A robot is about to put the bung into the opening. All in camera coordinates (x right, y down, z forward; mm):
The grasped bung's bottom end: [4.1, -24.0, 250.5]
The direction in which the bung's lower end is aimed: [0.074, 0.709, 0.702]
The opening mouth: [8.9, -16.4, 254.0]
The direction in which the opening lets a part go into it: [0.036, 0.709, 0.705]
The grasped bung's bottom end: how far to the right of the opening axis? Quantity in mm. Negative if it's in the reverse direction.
-4
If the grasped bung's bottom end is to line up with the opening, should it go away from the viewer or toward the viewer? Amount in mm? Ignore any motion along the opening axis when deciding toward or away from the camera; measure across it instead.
3 mm toward
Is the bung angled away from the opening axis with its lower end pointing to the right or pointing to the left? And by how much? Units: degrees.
2° right
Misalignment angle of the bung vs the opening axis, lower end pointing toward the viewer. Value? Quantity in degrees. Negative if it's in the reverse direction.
0
